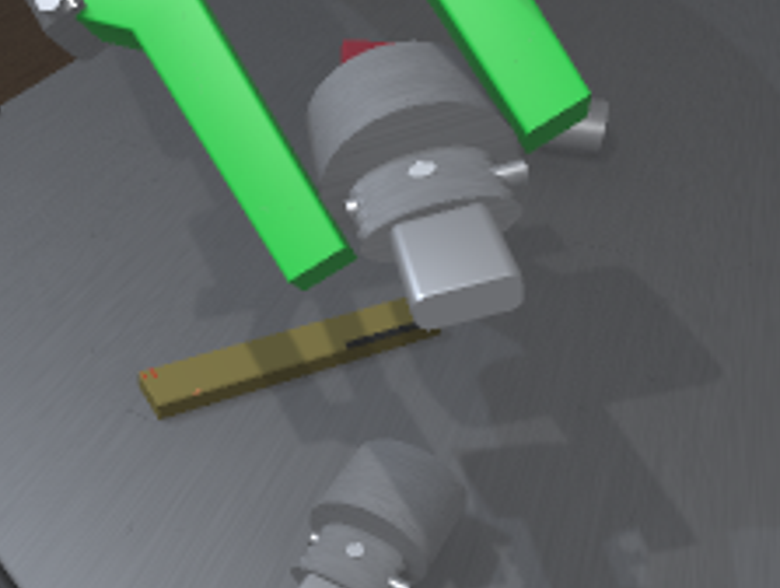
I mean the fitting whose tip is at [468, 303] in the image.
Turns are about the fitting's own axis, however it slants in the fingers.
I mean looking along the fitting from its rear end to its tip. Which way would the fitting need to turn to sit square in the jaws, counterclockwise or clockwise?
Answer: clockwise

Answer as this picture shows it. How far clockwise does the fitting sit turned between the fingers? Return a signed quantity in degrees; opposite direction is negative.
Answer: 17
